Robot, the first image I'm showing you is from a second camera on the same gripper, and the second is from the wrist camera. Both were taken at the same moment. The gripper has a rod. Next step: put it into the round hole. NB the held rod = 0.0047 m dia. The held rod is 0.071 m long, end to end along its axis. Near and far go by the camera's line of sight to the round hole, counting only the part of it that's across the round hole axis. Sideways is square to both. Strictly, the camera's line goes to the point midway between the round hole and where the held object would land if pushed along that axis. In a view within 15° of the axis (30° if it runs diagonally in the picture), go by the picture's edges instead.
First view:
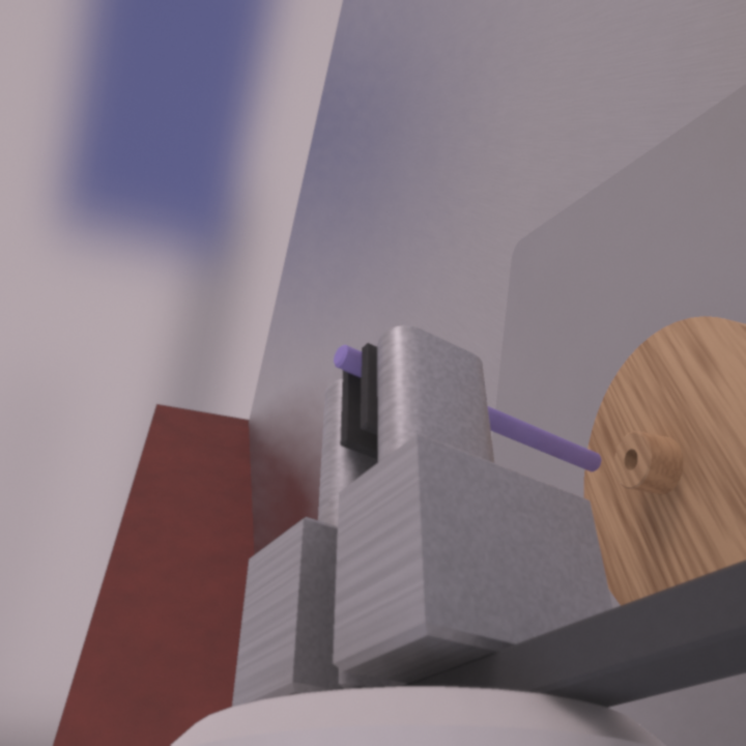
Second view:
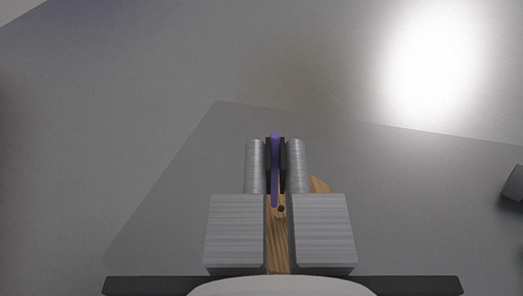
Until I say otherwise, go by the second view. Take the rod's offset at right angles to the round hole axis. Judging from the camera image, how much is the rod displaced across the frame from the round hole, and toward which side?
2.8 mm toward the left
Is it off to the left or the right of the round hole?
left
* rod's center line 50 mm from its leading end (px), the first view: (424, 391)
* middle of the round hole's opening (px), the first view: (631, 459)
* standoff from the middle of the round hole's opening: 8.1 mm
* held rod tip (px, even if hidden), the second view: (274, 205)
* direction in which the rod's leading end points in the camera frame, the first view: [0.83, 0.35, 0.43]
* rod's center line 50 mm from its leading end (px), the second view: (274, 160)
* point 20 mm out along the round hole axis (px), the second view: (272, 195)
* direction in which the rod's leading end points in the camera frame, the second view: [0.03, 0.62, 0.78]
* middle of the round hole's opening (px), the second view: (281, 208)
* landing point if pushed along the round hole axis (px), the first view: (625, 468)
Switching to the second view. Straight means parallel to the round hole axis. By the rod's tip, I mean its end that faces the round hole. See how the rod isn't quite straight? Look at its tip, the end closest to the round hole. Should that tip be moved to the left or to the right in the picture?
Right
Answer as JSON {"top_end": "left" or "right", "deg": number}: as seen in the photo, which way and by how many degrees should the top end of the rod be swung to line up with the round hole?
{"top_end": "left", "deg": 15}
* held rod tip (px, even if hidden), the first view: (594, 462)
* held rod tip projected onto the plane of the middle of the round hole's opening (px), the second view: (277, 210)
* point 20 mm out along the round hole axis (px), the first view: (555, 445)
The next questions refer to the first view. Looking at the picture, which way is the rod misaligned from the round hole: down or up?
Down
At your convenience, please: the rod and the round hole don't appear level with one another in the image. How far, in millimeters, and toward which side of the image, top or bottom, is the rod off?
Toward the bottom, 2.2 mm
